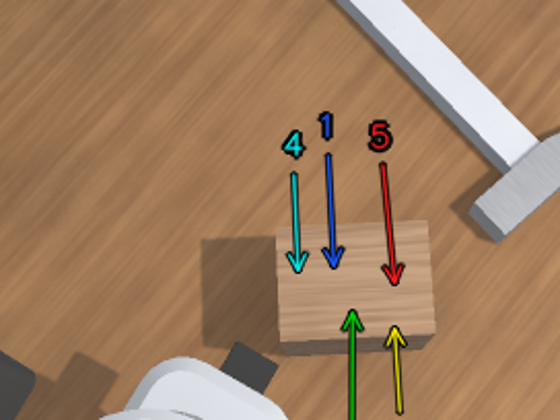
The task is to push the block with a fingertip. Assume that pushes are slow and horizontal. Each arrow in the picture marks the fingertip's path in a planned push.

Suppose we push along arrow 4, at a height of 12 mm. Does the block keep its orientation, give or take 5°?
No.
